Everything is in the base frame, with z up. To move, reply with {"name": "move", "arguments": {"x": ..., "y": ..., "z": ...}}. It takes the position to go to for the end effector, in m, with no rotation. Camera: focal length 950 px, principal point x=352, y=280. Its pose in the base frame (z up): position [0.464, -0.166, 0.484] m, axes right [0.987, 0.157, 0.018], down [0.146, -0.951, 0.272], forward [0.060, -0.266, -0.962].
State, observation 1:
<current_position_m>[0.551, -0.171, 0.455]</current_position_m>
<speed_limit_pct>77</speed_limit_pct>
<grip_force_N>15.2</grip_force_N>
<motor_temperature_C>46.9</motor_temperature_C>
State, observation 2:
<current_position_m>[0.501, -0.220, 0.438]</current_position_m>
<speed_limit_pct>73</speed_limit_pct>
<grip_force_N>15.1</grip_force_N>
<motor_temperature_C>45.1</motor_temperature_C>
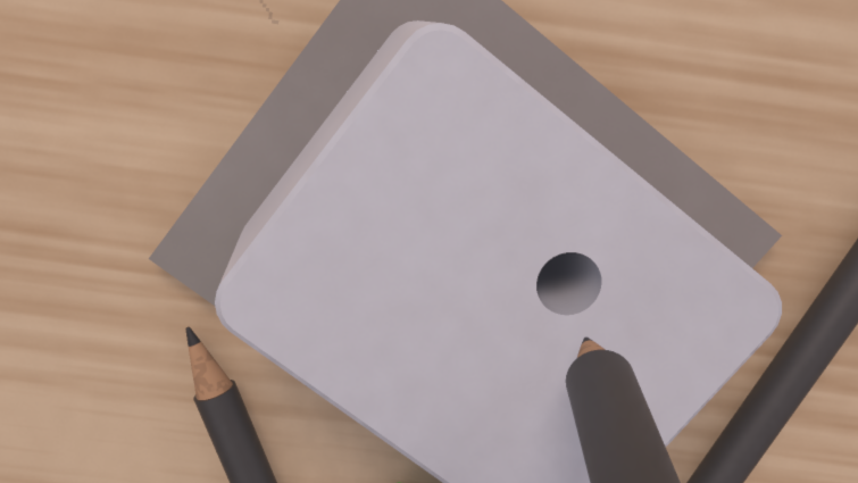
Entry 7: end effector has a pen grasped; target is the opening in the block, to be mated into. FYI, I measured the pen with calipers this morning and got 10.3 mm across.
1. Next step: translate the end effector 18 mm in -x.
{"name": "move", "arguments": {"x": 0.483, "y": -0.220, "z": 0.438}}
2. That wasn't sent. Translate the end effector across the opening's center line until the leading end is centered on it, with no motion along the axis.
{"name": "move", "arguments": {"x": 0.498, "y": -0.212, "z": 0.438}}
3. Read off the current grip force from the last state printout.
15.1 N
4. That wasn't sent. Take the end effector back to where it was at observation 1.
{"name": "move", "arguments": {"x": 0.551, "y": -0.171, "z": 0.455}}
